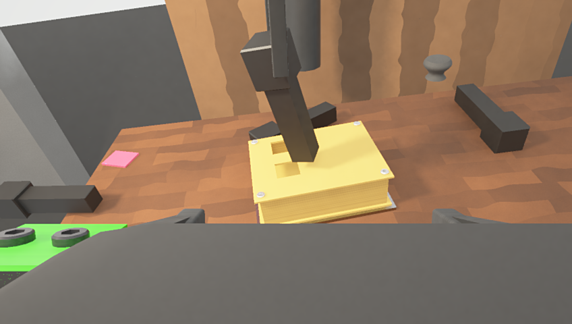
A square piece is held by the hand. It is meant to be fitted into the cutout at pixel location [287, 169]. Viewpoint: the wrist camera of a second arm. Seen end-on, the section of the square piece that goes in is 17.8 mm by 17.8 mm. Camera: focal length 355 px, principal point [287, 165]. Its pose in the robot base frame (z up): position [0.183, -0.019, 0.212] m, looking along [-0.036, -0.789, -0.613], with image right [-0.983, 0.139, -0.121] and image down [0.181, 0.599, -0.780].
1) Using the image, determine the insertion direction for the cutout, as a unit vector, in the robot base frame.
[0.00, 0.00, -1.00]

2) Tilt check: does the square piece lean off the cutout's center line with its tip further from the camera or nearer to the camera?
Further

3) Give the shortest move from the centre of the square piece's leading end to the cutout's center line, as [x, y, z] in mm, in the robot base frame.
[16.4, -0.4, 0.0]

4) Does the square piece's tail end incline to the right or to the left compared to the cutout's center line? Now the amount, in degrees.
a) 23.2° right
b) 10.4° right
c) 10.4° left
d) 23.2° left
c

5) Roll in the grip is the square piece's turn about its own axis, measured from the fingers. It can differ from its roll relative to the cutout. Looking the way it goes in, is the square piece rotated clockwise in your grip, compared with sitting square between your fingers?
Yes

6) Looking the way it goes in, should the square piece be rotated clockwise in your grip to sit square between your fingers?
No

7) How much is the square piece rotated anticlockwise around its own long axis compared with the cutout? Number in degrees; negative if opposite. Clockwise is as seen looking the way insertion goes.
-27.6

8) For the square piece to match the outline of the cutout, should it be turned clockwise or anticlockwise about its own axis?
Anticlockwise

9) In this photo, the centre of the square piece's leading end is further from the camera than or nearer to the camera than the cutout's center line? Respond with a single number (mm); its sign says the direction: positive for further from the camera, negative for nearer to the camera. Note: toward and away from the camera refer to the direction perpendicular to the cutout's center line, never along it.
+0.9
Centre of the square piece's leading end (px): [306, 155]
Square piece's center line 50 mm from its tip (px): [287, 102]
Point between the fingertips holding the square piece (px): [278, 67]
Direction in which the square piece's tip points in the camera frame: [0.30, 0.72, 0.63]
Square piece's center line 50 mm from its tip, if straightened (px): [299, 98]
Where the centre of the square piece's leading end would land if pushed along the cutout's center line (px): [307, 165]
